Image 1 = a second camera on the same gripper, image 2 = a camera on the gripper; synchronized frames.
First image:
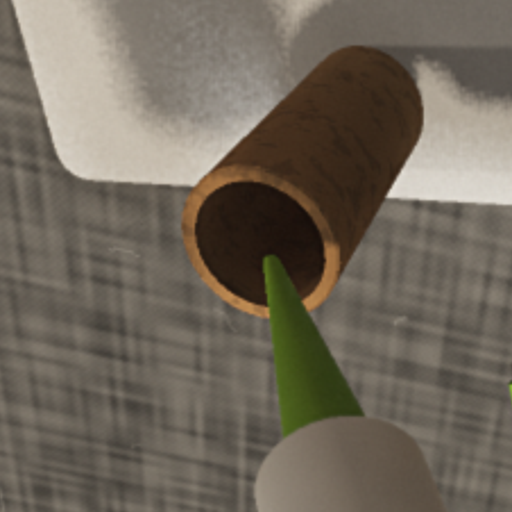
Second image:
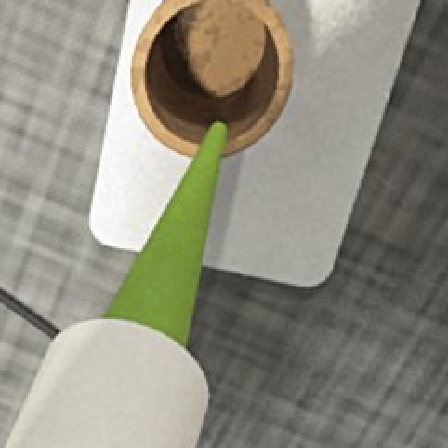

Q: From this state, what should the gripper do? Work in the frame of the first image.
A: Tilt the gripped dropper's tail end 24 deg left and 7 deg up in the image, pivoting on its tip. Move the gripped dropper 5 mm left. Then slide it straight in.
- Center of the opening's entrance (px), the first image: [260, 246]
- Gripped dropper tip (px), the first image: [271, 262]
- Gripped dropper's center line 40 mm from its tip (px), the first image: [333, 453]
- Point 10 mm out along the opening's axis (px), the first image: [237, 276]
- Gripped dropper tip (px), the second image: [218, 130]
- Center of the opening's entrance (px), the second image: [211, 74]
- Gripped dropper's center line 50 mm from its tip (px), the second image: [112, 417]
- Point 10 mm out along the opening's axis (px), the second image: [210, 84]
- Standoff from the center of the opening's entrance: 10 mm
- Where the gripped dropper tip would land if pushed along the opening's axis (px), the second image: [218, 116]
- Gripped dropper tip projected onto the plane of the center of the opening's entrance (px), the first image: [293, 232]

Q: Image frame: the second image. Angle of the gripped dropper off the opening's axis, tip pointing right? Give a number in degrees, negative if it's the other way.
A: 10
